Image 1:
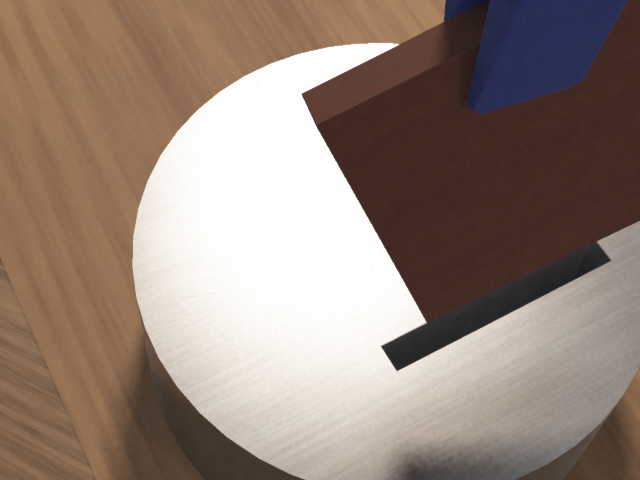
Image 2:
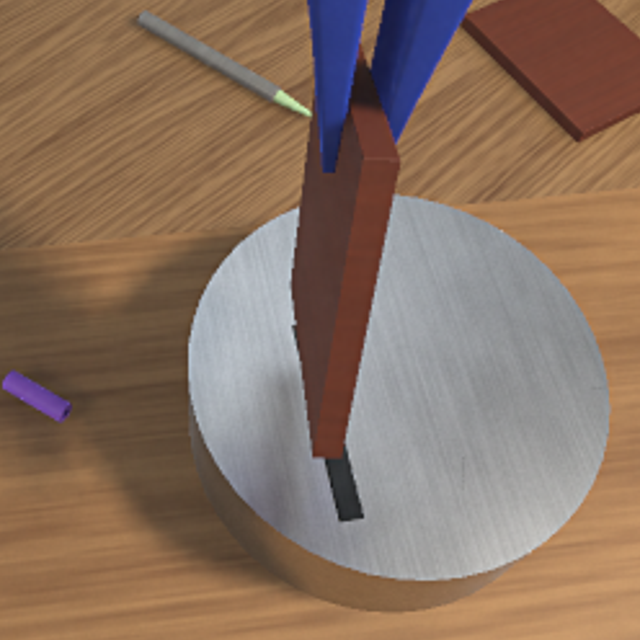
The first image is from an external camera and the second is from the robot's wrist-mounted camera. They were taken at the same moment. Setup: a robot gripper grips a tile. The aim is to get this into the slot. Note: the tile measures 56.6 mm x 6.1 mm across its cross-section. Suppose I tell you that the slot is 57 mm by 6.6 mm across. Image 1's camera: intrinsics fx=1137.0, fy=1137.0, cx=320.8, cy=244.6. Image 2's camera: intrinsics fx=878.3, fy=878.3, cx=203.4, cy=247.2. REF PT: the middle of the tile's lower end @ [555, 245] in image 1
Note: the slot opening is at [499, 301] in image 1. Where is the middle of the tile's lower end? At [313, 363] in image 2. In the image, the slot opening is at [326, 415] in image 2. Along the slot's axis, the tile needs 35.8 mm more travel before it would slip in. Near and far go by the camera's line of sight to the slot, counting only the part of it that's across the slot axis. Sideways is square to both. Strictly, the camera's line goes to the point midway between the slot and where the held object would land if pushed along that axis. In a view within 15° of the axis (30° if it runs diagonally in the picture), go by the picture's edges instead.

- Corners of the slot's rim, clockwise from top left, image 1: [381, 345], [593, 238], [611, 260], [397, 370]
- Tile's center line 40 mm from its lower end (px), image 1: [530, 142]
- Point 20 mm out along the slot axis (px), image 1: [517, 256]
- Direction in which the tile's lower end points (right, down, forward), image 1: [0.28, 0.41, 0.87]
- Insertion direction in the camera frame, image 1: [-0.05, 0.51, 0.86]
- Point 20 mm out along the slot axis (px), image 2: [335, 386]
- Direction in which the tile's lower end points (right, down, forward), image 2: [-0.03, 0.79, 0.61]
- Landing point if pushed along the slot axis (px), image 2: [298, 418]
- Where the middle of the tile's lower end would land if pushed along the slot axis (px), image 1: [517, 329]
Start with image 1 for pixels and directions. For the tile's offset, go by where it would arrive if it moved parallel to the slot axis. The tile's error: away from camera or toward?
Toward the camera.
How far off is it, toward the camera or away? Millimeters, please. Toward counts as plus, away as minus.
+4.7 mm
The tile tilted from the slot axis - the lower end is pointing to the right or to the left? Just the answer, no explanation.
Right
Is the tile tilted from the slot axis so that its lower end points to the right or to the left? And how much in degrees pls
Right, 15°
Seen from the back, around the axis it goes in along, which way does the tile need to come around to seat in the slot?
Counterclockwise
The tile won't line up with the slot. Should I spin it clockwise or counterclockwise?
Spin it 9° counterclockwise.
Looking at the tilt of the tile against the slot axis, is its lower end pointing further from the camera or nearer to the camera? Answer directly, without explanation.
Further
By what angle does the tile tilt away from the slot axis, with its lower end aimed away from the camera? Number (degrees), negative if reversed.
13
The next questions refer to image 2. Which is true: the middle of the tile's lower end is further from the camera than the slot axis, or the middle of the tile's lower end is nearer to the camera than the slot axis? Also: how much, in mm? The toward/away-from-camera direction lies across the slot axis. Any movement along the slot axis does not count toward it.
Nearer, 3.3 mm
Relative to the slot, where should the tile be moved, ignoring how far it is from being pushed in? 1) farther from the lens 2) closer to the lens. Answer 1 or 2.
1
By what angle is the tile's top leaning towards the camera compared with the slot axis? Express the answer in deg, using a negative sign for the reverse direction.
-19
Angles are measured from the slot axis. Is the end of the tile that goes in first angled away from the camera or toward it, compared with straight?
toward
